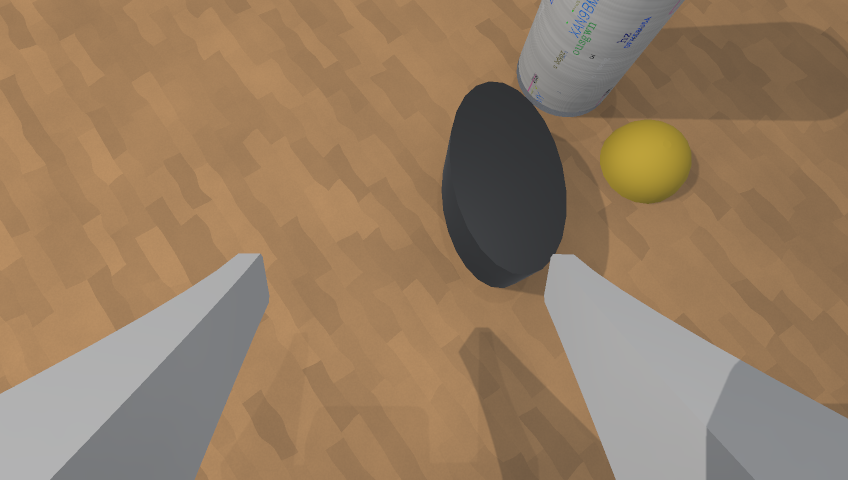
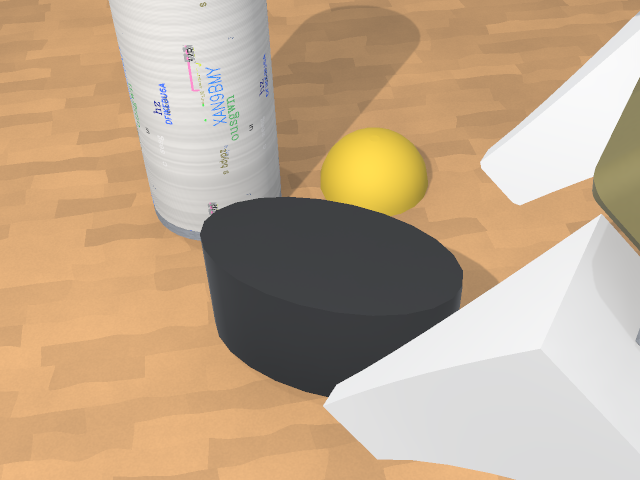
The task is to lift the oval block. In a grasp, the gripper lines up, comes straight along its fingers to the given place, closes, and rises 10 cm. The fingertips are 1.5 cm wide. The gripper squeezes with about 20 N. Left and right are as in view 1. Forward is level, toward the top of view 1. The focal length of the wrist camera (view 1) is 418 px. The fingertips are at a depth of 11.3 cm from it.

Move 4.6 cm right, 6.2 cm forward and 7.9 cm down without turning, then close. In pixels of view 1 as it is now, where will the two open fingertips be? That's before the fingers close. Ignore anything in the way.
[425, 175] and [579, 176]

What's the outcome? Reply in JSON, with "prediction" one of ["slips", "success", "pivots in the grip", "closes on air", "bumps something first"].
{"prediction": "success"}

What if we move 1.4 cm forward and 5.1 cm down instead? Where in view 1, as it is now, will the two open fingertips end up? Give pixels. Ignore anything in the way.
[311, 259] and [503, 259]

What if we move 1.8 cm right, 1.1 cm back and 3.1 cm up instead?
[304, 312] and [694, 311]

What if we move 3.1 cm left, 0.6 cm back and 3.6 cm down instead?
[207, 310] and [428, 309]

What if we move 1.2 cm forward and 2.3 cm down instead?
[292, 250] and [522, 250]

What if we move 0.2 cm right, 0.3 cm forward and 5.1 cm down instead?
[315, 287] and [510, 287]

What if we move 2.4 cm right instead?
[355, 276] and [632, 277]

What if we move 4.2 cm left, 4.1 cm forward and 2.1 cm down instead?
[172, 162] and [398, 165]
